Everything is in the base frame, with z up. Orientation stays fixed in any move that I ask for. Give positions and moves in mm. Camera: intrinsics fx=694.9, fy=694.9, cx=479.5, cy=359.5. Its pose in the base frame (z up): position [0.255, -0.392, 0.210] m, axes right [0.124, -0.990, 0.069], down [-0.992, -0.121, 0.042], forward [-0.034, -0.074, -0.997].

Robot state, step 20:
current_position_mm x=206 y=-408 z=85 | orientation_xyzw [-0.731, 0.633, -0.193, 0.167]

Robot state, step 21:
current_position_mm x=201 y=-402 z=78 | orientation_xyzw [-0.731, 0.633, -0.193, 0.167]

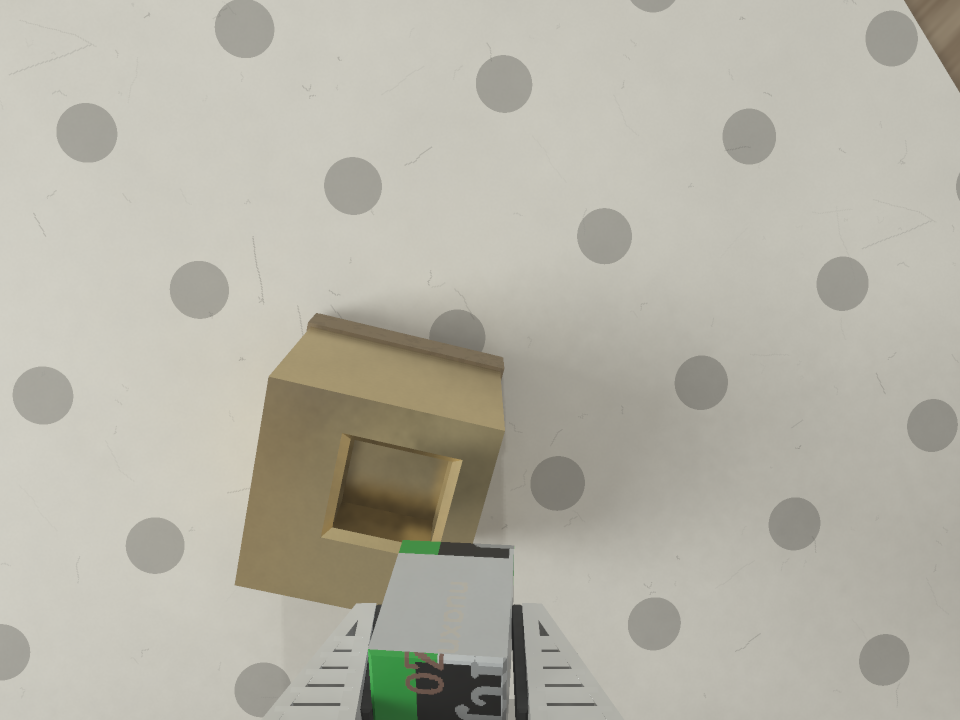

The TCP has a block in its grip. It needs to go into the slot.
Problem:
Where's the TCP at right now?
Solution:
x=201 y=-402 z=78
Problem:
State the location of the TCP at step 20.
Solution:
x=206 y=-408 z=85
